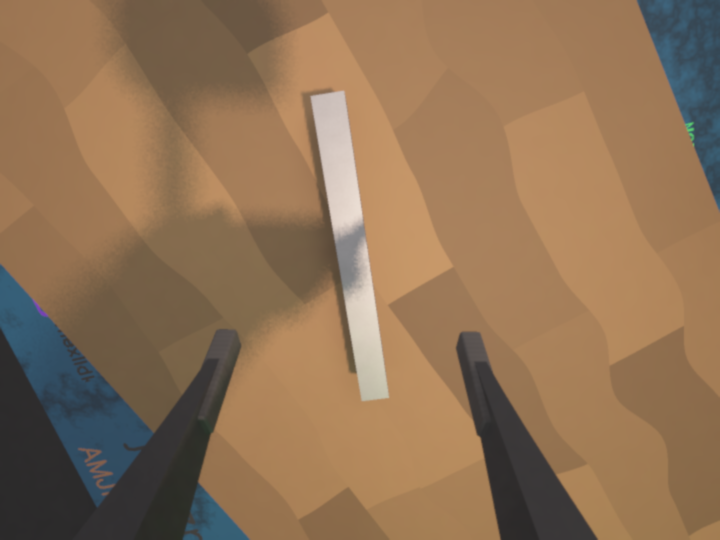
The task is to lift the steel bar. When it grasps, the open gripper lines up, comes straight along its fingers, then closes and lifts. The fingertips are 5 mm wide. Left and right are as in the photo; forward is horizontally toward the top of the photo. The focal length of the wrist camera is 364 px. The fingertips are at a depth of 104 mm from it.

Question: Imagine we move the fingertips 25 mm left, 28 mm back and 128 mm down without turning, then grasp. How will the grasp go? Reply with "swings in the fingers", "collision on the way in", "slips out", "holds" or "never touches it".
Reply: collision on the way in

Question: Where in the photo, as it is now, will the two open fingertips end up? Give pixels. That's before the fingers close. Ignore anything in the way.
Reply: (269, 292) and (365, 293)

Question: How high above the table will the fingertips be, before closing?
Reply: 6 mm

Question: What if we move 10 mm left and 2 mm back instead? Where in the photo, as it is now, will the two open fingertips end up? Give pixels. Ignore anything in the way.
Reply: (204, 342) and (420, 344)

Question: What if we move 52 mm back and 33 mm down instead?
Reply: (276, 420) and (428, 422)

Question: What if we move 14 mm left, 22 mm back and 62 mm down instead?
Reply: (257, 324) and (390, 325)

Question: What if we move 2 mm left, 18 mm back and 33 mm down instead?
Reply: (265, 343) and (426, 345)

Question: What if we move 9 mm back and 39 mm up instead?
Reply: (175, 468) and (506, 472)

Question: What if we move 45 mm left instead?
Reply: (84, 337) and (300, 339)
